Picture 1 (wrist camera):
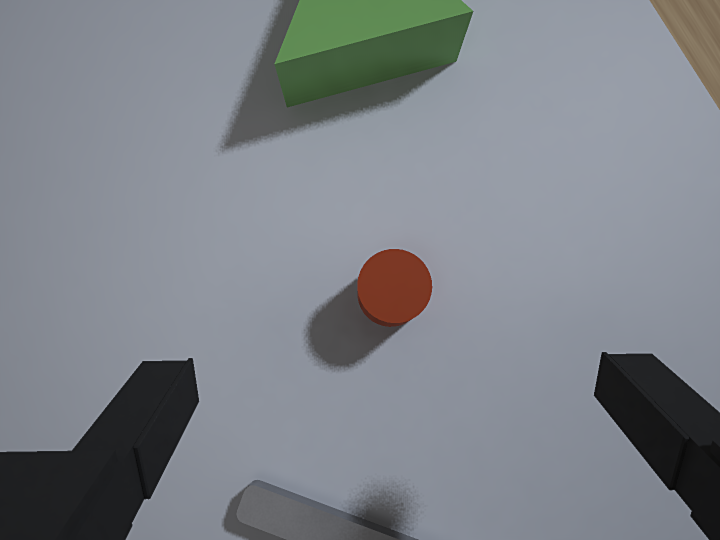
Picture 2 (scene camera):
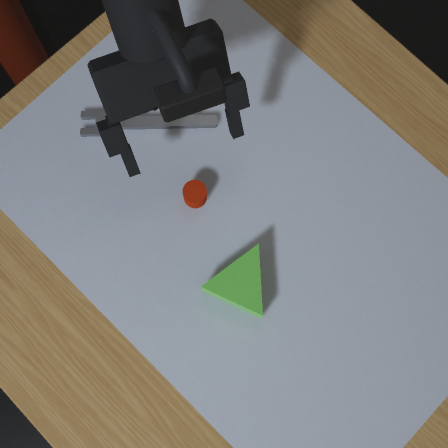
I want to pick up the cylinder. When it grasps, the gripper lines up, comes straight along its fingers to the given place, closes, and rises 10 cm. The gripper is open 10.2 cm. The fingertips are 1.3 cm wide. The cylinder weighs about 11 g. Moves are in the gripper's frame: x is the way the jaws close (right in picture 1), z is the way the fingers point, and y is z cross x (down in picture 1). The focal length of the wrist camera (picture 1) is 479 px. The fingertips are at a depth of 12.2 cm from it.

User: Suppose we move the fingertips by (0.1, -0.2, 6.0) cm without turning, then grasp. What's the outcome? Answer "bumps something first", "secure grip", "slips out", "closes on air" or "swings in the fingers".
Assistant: secure grip

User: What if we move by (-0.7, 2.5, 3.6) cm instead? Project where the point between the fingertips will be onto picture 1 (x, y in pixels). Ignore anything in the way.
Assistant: (366, 380)

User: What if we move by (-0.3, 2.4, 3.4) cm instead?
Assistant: (379, 383)
